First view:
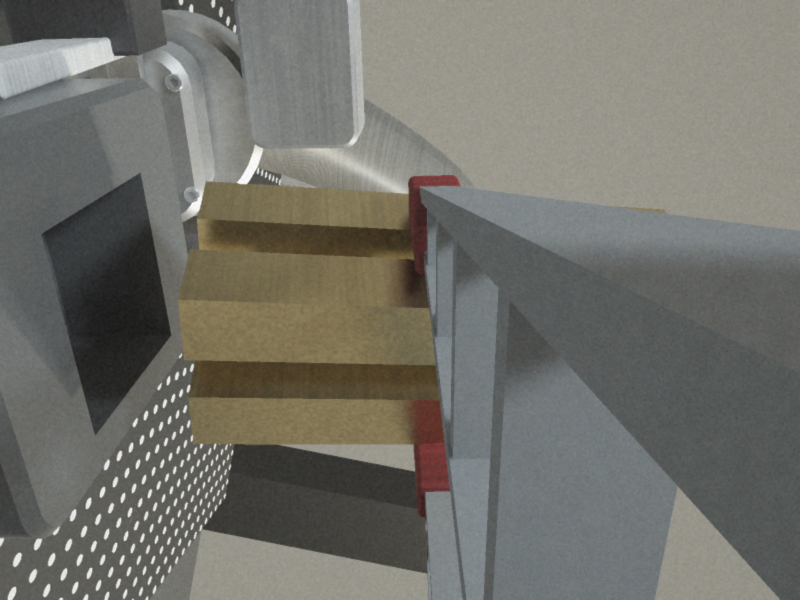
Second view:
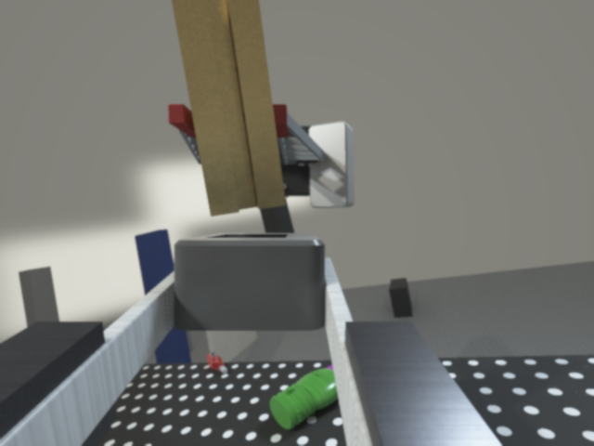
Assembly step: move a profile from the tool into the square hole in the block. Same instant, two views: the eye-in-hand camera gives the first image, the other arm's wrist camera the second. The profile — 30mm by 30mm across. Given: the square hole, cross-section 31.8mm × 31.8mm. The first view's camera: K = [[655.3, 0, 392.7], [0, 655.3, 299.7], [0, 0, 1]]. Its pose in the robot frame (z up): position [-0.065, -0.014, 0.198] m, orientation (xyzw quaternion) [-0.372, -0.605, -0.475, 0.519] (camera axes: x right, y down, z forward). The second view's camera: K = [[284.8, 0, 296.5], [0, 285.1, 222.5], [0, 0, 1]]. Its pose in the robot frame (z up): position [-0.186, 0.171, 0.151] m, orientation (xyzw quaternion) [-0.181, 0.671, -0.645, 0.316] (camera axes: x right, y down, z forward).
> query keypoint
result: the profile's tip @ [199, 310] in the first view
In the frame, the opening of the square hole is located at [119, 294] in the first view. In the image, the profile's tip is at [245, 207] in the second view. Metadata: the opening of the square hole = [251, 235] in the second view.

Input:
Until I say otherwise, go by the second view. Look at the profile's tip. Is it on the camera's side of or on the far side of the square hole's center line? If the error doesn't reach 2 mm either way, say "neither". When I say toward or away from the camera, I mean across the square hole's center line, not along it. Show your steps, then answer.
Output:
The second view: tip at [245, 207], square hole at [251, 235]
The first view: tip at [199, 310], square hole at [119, 294]
Let g be the gap along the axis, d the offset away from the second view's camera, and s the offset to the right in the second view
s ≈ -2.6 mm
In the second view it looks 12.8 mm out along the axis: 1.0 g + 0.05 d = 12.8
In the first view it looks 2.5 mm across the axis (down is positive): 0.56 d - 0.83 s = 2.5
Solving: g = 12.8 mm, d = 0.6 mm
=> neither

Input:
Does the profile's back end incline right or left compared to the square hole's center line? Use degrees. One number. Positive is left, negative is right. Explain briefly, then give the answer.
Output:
Tip at [245, 207]
50 mm back along its center line: [227, 88]
If it were straight, that would be at [245, 95]
The difference has a component of 17.8 px left
At about 2.37 px/mm, that's 17.8 / 2.37 = 7.5 mm
Its back end leans asin(7.5 / 50) = 9° that way, so its tip points right
=> 9

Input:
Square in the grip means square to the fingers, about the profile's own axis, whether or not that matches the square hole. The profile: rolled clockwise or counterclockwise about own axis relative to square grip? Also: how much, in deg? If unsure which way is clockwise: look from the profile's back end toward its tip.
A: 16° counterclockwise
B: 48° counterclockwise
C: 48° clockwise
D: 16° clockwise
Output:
A

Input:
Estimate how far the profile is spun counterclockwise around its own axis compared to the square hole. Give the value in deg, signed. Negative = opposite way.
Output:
15

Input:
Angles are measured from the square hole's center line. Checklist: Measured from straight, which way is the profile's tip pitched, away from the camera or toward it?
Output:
The tip is pitched 9° away from the camera.

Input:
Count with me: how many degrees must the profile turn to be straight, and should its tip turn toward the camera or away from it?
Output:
9 degrees, toward the camera.

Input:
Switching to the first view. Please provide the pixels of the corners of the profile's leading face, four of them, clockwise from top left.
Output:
[205, 181], [214, 317], [193, 444], [177, 299]

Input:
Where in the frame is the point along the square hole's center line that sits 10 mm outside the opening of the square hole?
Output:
[180, 294]

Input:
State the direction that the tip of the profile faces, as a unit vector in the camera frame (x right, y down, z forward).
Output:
[-0.99, -0.04, -0.16]

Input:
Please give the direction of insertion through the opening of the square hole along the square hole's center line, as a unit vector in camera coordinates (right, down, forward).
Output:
[-1.00, 0.00, 0.06]

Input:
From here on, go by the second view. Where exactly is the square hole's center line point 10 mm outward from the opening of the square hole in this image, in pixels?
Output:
[251, 213]

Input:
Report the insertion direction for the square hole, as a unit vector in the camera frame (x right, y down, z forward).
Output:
[0.00, 1.00, 0.00]

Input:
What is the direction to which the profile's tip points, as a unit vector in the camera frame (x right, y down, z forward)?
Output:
[0.12, 0.98, 0.18]

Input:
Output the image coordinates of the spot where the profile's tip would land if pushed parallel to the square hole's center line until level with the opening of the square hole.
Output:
[245, 235]

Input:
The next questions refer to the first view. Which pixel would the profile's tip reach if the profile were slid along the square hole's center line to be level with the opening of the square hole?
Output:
[122, 310]

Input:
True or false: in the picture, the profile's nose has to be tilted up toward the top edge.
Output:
False

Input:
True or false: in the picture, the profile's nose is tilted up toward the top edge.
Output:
True
